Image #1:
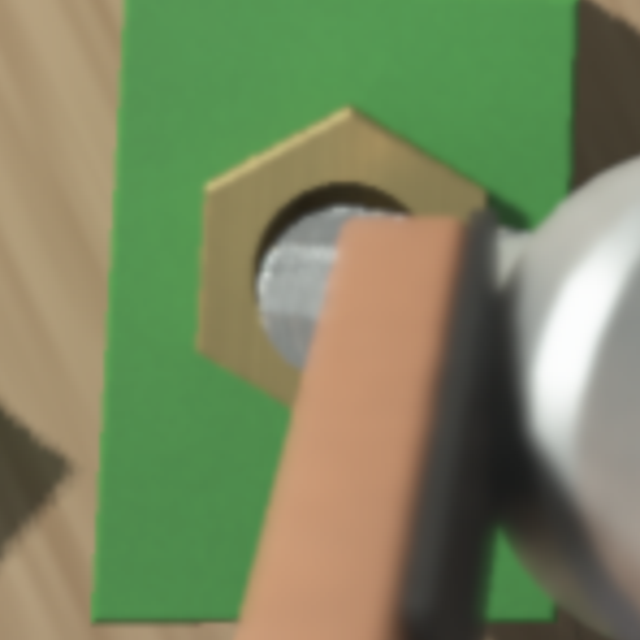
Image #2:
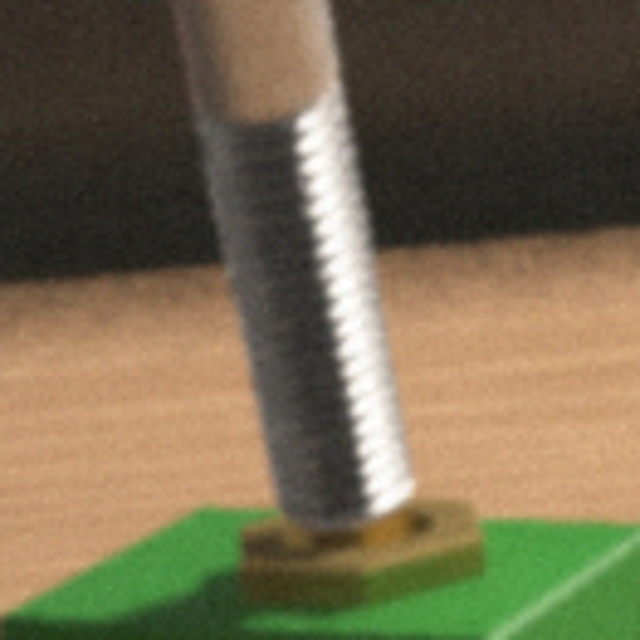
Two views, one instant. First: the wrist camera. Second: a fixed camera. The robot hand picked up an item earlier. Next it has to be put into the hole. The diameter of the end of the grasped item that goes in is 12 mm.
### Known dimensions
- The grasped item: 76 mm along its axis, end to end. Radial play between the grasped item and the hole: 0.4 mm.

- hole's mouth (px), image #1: (342, 271)
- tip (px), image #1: (338, 292)
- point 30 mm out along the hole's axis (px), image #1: (314, 342)
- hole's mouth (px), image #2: (359, 529)
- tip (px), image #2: (345, 494)
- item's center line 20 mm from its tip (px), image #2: (305, 291)
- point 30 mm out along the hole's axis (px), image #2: (328, 181)
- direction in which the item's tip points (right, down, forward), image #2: [0.09, 0.89, 0.45]
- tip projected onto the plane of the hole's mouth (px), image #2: (348, 528)
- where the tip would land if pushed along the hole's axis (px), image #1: (341, 286)

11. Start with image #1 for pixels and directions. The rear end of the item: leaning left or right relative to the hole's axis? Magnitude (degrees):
18° right

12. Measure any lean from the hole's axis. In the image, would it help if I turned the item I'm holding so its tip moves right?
Yes

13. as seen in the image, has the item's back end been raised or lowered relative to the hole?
it's been raised.

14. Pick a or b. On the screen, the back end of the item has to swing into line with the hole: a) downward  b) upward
a
